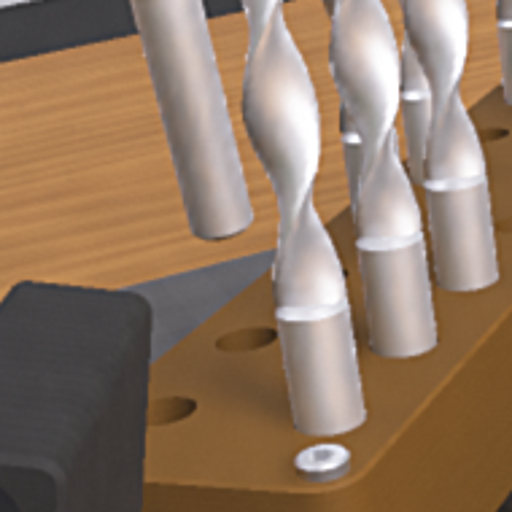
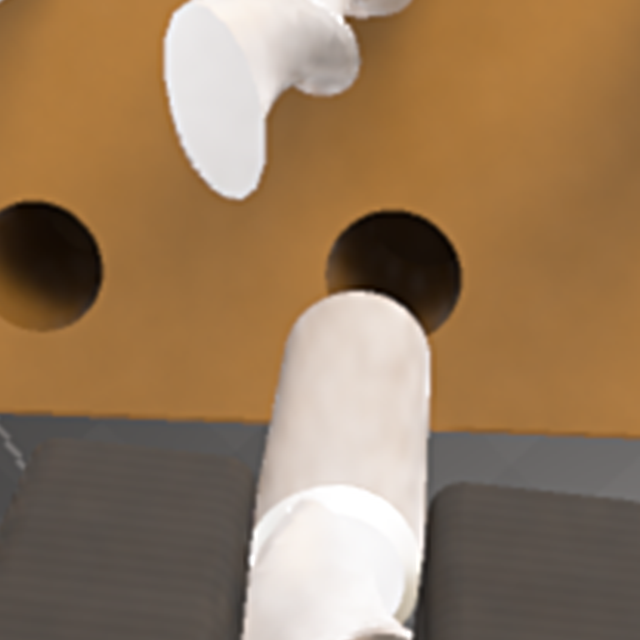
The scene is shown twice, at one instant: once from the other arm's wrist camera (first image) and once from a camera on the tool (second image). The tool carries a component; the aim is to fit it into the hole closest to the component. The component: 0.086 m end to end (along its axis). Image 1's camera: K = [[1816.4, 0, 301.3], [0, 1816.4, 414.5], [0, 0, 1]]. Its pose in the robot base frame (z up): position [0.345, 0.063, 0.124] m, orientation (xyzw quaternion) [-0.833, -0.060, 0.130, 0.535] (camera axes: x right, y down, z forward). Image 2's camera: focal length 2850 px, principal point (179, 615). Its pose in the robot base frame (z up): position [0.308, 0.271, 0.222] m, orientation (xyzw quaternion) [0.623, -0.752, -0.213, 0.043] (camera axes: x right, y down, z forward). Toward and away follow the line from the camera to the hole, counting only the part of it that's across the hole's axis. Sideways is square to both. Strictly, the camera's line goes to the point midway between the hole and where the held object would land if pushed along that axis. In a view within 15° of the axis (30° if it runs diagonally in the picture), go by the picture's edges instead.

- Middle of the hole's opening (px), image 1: (246, 339)
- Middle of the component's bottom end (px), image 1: (223, 229)
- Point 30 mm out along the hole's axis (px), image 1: (212, 149)
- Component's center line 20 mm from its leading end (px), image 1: (191, 103)
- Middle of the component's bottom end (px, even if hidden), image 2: (357, 358)
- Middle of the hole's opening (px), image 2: (393, 277)
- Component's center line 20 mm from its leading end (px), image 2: (345, 461)
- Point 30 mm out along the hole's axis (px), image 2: (328, 407)
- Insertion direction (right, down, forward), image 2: [0.20, -0.37, 0.91]
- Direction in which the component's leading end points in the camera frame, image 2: [0.09, -0.38, 0.92]
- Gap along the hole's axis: 17.6 mm
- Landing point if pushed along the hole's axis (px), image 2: (392, 286)
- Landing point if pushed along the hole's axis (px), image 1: (243, 339)

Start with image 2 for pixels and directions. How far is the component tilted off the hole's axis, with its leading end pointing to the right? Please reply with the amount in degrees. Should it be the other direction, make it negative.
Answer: -6

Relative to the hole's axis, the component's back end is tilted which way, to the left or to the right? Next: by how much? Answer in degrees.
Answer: 6 degrees right

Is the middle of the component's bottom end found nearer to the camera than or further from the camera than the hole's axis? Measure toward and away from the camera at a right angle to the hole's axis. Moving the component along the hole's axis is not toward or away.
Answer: Further

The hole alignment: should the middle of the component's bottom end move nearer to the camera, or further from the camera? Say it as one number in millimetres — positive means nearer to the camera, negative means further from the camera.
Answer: 0.6

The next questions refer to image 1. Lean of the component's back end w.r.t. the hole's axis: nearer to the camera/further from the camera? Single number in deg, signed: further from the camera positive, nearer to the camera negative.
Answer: -5
